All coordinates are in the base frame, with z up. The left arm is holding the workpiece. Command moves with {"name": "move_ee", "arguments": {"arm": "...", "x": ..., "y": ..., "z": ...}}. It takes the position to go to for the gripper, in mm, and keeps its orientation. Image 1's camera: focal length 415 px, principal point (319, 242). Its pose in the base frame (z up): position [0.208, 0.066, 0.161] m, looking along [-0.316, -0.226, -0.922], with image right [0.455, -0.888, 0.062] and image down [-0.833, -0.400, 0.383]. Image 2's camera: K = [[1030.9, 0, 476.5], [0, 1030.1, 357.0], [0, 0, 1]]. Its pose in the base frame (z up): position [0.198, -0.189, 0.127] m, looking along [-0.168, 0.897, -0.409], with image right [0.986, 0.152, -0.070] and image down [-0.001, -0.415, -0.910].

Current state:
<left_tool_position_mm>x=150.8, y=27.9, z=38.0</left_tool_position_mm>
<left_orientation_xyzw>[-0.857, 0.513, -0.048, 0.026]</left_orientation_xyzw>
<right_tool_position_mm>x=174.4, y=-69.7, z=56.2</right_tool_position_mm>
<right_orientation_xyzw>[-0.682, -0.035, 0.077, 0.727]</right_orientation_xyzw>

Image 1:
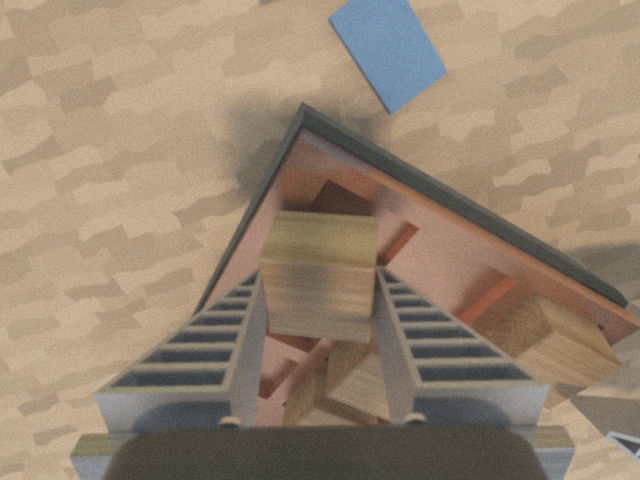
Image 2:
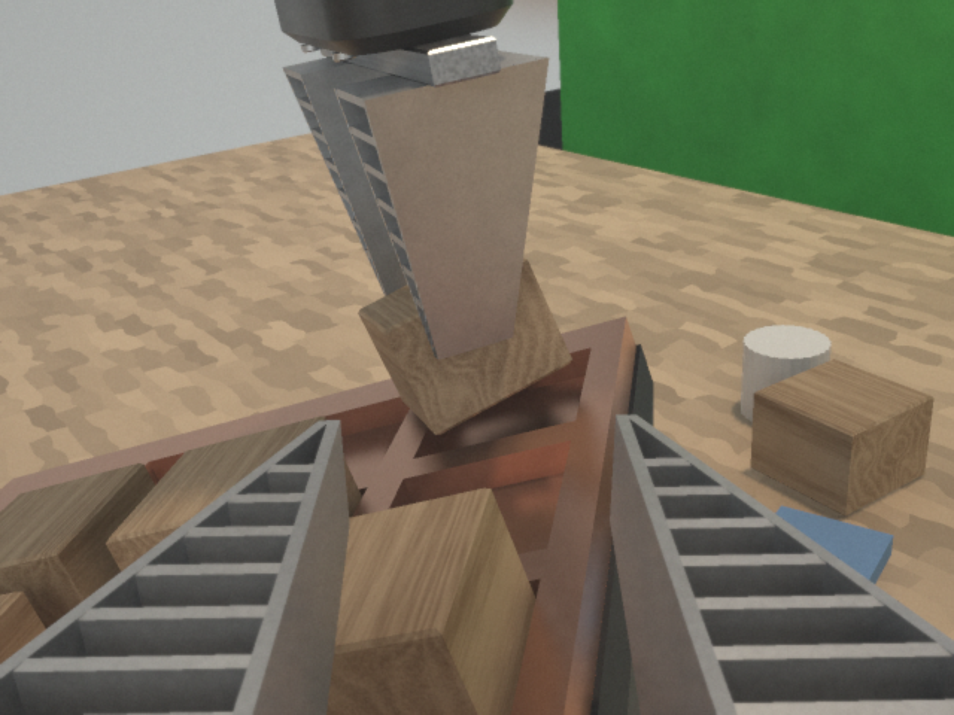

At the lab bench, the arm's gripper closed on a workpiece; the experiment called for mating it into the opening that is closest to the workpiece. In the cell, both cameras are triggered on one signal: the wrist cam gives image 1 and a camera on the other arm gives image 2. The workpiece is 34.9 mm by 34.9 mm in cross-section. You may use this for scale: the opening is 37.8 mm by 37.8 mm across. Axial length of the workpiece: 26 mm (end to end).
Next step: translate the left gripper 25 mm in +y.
{"name": "move_ee", "arguments": {"arm": "left", "x": 150.8, "y": 52.9, "z": 38.0}}
